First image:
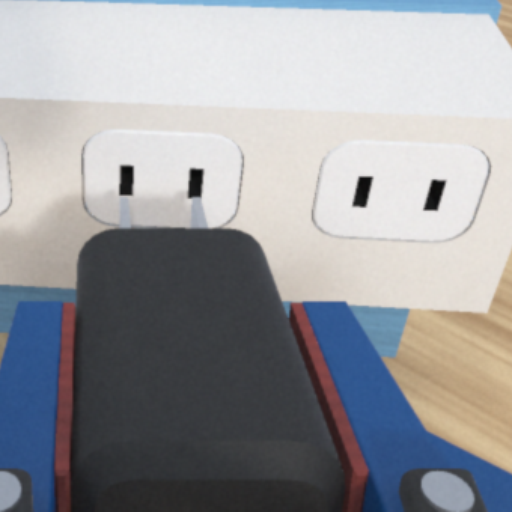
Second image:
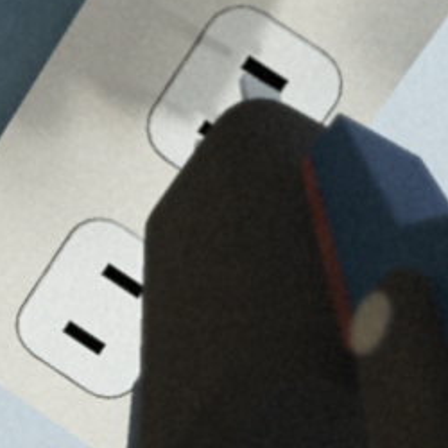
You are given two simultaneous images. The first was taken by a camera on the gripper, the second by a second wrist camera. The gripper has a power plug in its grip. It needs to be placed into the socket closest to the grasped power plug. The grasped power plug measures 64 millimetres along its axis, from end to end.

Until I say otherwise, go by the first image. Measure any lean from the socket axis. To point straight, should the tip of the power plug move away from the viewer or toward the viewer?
toward
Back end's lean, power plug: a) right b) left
a
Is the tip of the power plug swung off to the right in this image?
No.
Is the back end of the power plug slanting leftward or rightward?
It slants rightward.
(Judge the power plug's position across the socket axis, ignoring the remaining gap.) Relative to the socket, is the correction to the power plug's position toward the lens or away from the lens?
Toward the lens
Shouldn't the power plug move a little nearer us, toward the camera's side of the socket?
Yes
